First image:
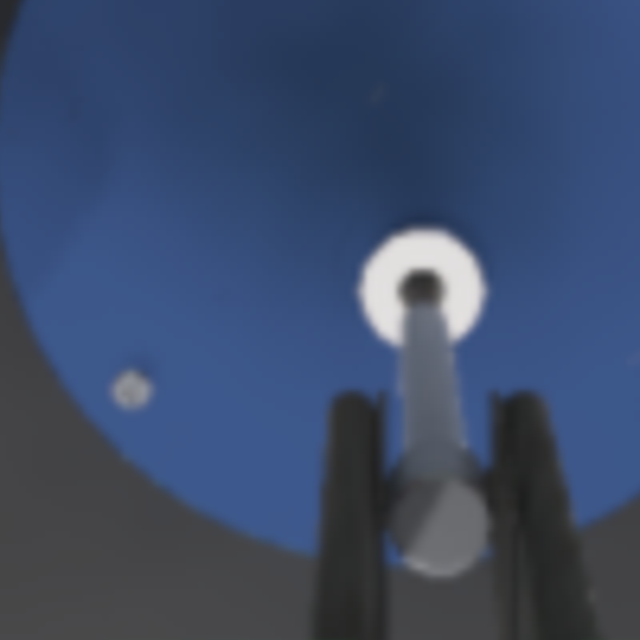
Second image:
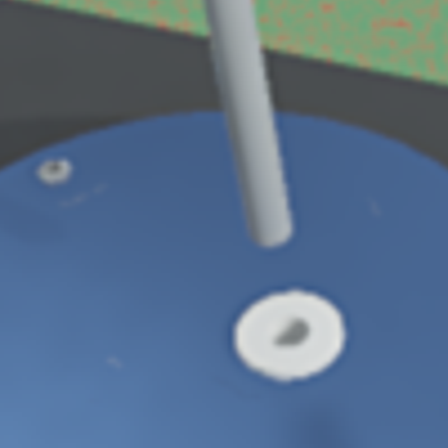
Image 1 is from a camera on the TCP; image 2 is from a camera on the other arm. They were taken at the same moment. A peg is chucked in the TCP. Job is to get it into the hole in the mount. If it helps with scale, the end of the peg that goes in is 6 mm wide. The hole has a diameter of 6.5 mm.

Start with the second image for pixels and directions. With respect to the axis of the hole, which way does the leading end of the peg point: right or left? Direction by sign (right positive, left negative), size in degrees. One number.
0

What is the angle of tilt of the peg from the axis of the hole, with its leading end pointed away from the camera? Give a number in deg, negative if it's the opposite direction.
0

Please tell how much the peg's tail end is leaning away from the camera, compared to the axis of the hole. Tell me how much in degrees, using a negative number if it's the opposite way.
0
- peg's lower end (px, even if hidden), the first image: (424, 326)
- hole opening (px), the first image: (422, 291)
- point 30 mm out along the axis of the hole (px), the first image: (427, 343)
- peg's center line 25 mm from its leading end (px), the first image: (428, 377)
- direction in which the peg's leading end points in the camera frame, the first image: [0.00, -0.22, 0.98]
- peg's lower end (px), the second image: (270, 233)
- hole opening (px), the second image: (288, 331)
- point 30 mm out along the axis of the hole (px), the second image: (260, 184)
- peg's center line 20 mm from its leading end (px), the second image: (250, 126)
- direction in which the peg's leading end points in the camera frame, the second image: [0.03, 0.66, 0.75]
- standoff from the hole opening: 20.6 mm
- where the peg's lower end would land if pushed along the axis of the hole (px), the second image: (289, 332)
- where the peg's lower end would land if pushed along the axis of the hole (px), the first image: (421, 292)
